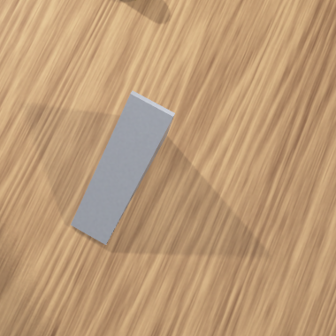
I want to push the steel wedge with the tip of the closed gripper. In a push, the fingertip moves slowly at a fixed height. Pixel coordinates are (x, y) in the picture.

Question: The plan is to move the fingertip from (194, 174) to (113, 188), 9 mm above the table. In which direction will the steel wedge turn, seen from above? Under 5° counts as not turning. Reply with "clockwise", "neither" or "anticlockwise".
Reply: clockwise
